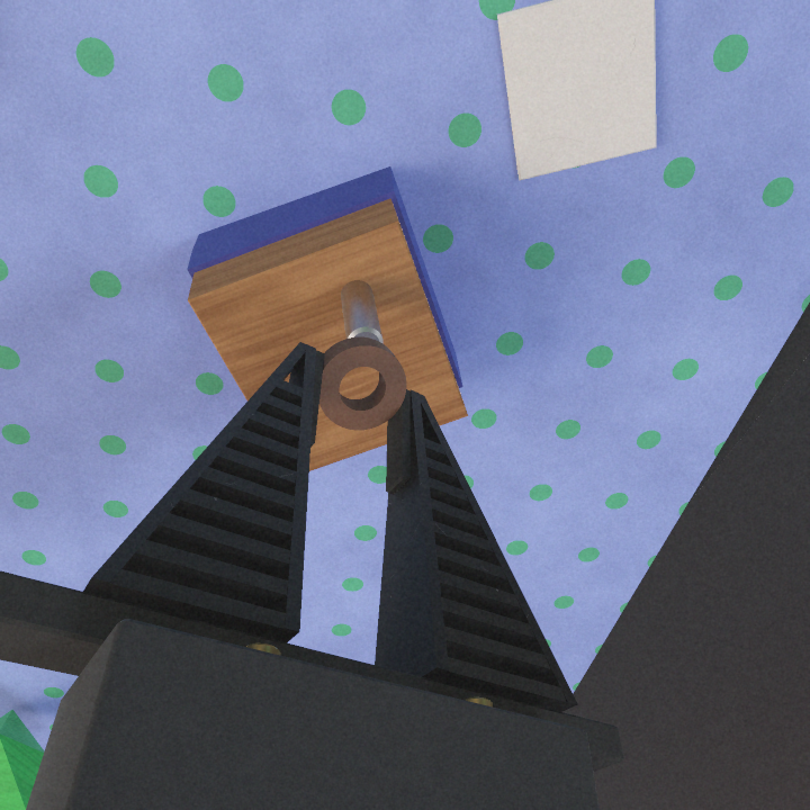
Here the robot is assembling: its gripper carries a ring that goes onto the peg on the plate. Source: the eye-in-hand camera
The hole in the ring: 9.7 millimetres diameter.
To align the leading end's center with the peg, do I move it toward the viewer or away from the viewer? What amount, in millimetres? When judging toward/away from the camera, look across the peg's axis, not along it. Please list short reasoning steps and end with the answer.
Leading end at (357, 378), peg at (365, 344)
Gap along the axis ≈ 22.5 mm
Pushed straight on, it lands at (349, 326)
Its miss has a component of 20.3 px toward the viewer
Scale that way ≈ 3.64 px/mm
Offset = 20.3 / 3.64 = 5.6 mm
Final answer: Away, 5.6 mm
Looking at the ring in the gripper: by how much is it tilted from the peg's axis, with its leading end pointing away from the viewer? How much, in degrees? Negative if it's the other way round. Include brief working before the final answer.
Leading end at (357, 378)
10 mm back along its center line: (366, 396)
If it were straight, that would be at (360, 405)
The difference has a component of 7.8 px toward the viewer
At about 4.09 px/mm, that's 7.8 / 4.09 = 1.9 mm
Its tail end leans asin(1.9 / 10) = 11° that way, so its leading end points away from the viewer
Final answer: 11
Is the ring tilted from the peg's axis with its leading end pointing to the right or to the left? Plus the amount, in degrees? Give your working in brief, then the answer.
Leading end at (357, 378)
10 mm back along its center line: (366, 396)
If it were straight, that would be at (360, 405)
The difference has a component of 7.1 px to the right
At about 5.02 px/mm, that's 7.1 / 5.02 = 1.4 mm
Its tail end leans asin(1.4 / 10) = 8° that way, so its leading end points to the left
Final answer: Left, 8°
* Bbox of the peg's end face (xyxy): [350, 331, 379, 357]
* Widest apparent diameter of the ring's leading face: 87 px
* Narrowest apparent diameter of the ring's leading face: 80 px
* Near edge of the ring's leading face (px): (349, 337)
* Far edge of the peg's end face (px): (367, 356)
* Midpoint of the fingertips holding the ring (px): (357, 378)
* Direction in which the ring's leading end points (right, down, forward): [-0.25, -0.38, 0.89]
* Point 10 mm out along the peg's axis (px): (369, 366)
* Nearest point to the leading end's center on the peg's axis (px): (374, 397)
